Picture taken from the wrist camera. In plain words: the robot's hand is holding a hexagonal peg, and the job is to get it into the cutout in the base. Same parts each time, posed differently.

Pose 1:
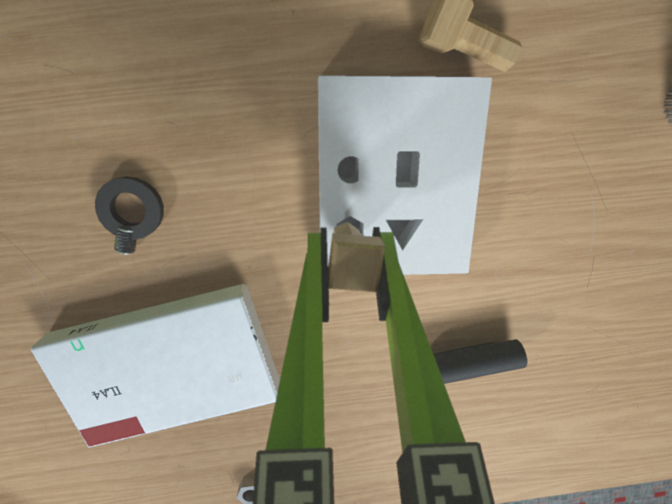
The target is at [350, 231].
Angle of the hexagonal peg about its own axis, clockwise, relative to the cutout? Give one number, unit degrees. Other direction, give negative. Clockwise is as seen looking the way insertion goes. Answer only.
7
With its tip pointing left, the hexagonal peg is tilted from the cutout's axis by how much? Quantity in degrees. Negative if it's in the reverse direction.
1
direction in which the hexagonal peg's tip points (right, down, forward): [-0.08, -0.33, 0.94]
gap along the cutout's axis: 4.3 mm

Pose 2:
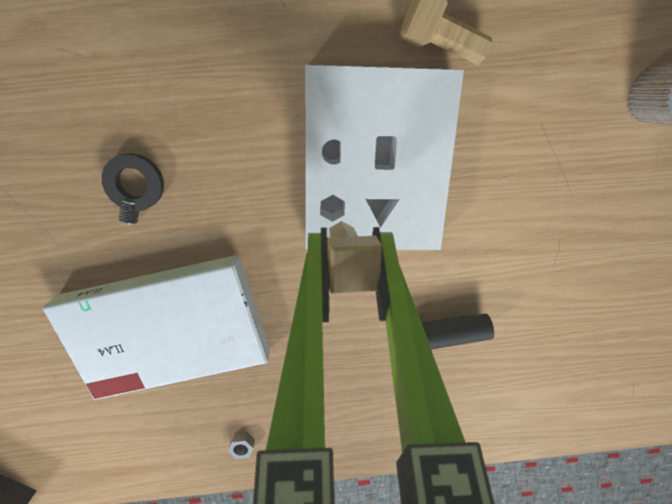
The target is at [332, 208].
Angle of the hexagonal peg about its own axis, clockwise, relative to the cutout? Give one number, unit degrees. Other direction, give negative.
-1
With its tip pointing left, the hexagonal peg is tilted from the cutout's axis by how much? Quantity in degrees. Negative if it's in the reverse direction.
4
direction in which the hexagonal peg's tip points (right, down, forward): [-0.13, -0.37, 0.92]
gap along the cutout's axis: 22.9 mm

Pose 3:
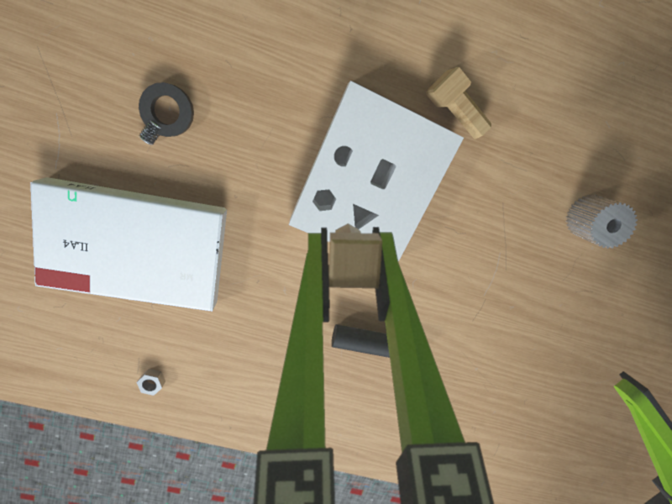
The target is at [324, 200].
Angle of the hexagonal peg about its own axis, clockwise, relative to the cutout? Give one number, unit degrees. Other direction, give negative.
-22
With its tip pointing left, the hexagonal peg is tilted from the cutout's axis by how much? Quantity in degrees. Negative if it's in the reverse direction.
0
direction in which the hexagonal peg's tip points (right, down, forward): [-0.05, -0.28, 0.96]
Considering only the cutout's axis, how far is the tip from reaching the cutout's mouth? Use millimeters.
Hard to tell from nearly end-on: about 39 to 60 mm. A look from the side would help.

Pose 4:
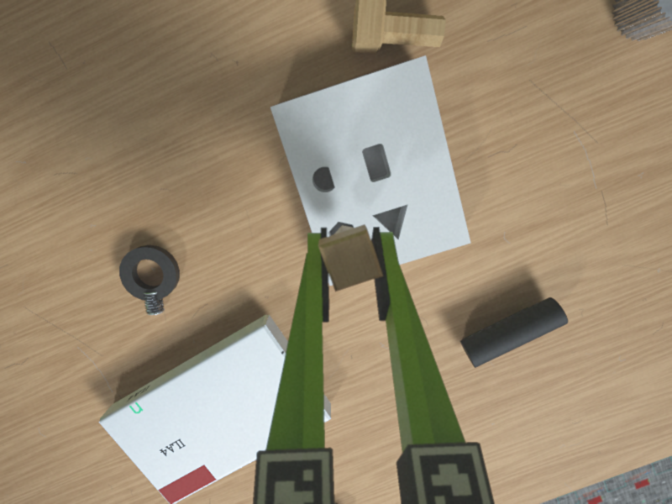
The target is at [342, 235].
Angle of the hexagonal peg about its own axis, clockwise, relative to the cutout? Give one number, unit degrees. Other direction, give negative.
-2
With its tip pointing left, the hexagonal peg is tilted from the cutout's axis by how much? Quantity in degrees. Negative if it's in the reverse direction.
0
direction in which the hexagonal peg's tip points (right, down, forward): [-0.02, -0.23, 0.97]
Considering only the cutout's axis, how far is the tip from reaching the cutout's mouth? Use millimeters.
Hard to tell from nearly end-on: about 0 to 17 mm. A look from the side would help.

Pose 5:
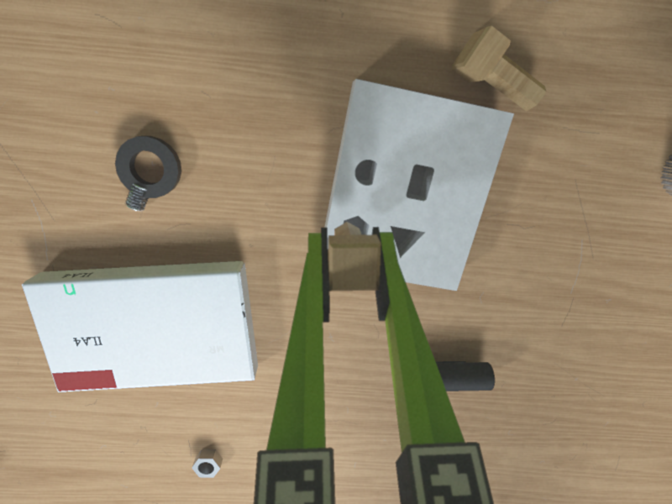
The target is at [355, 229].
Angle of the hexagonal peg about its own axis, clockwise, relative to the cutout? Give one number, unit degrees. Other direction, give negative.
-11
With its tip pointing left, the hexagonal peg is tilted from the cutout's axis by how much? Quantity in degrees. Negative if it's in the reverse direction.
1
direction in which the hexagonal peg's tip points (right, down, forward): [-0.05, -0.34, 0.94]
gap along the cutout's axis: 11.3 mm
